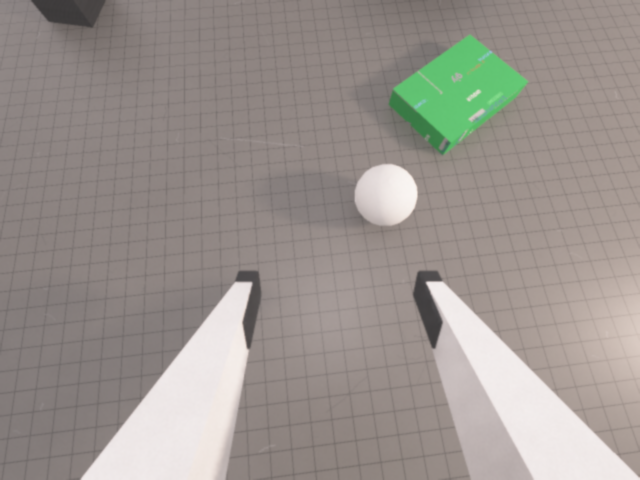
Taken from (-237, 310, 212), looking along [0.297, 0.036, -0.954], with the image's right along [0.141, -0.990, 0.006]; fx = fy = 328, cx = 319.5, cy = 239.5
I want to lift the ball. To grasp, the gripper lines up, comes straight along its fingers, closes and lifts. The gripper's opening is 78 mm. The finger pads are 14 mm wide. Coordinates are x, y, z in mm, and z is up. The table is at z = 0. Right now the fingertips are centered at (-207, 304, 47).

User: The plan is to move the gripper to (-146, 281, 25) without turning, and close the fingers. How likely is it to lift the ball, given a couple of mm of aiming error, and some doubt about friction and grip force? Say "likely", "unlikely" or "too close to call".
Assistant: likely

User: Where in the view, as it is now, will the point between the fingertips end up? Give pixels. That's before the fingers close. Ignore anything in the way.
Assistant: (384, 197)

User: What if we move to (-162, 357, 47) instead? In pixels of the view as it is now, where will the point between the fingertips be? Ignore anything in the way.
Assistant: (253, 188)

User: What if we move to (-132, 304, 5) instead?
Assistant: (347, 187)

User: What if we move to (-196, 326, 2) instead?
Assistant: (302, 272)

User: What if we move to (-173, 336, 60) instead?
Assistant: (285, 203)
